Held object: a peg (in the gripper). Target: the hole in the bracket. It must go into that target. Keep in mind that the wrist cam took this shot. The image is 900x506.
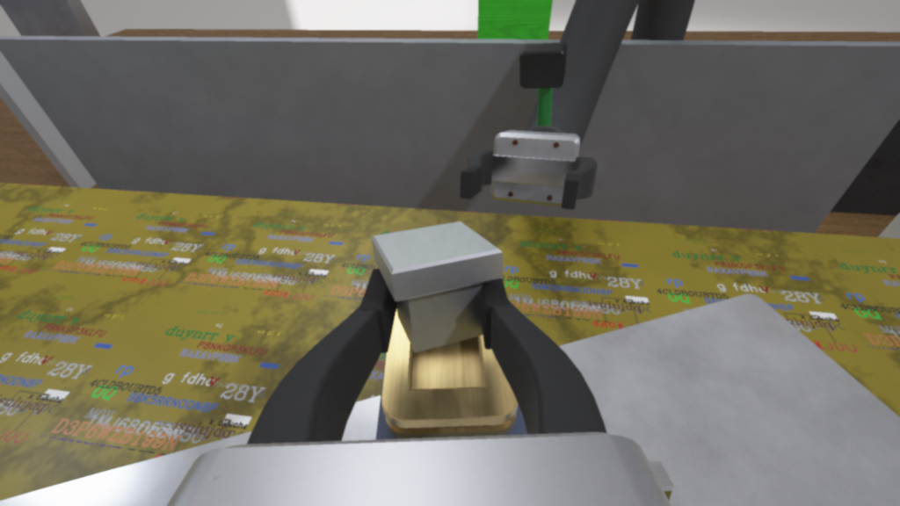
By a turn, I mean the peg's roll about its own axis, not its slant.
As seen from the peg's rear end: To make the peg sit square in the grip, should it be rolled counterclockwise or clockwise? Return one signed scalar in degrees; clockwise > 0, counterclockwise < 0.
19.1

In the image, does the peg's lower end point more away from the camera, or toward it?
Away
